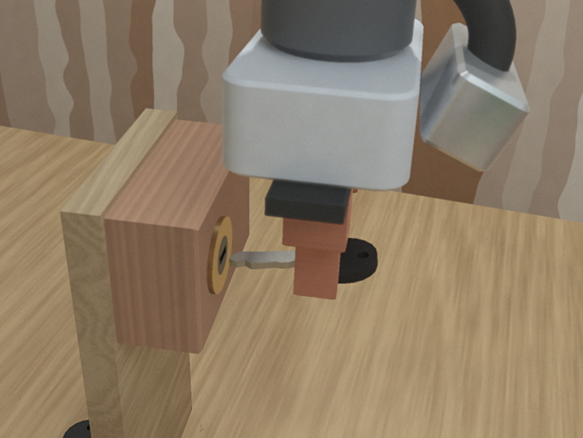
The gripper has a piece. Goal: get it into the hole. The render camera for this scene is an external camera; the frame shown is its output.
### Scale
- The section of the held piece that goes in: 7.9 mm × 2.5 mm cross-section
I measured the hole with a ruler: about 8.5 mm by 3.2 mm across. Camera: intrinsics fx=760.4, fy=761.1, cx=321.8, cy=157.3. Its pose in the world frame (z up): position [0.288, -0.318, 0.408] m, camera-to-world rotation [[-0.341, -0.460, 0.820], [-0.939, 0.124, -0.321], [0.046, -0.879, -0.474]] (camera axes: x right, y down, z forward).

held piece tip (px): [229, 260]
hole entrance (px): [222, 255]
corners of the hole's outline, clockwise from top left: [225, 244], [225, 251], [219, 266], [219, 258]
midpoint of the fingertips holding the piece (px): [321, 272]
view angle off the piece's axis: 76.9 degrees
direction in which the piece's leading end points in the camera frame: [-0.99, 0.02, 0.11]
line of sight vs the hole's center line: 77.6 degrees
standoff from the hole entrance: 3.4 mm
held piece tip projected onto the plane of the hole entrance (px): [220, 259]
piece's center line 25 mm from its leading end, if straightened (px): [300, 269]
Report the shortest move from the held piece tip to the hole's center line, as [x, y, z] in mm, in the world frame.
[2.8, -1.5, -0.4]
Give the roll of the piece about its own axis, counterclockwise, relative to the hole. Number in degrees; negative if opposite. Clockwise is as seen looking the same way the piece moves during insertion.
-4.0
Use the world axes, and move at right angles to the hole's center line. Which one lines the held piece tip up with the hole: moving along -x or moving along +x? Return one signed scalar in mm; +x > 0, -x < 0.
2.8
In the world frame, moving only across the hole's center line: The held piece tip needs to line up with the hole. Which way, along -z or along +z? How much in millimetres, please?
0.4 mm -z
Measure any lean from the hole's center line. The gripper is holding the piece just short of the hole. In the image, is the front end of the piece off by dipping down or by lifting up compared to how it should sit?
down
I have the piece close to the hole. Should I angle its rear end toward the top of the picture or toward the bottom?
Bottom
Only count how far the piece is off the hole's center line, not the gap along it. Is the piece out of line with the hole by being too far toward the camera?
Yes
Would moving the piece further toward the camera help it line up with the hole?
No
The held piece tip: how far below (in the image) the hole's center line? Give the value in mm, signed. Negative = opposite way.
1.5
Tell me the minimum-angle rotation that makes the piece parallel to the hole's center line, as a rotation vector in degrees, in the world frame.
[6, -3, -3]
